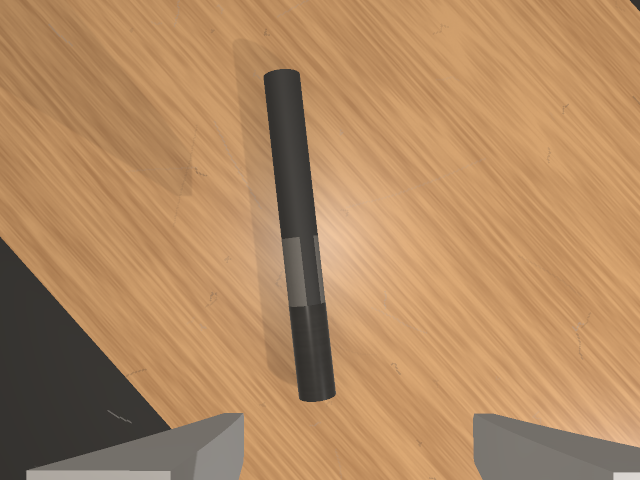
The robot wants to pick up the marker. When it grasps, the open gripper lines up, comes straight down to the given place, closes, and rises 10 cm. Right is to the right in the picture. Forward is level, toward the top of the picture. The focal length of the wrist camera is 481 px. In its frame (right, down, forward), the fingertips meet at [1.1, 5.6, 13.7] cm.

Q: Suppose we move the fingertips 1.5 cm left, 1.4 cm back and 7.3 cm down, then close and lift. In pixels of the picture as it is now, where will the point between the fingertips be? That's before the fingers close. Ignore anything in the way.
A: [311, 401]

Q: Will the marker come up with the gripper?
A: Yes.
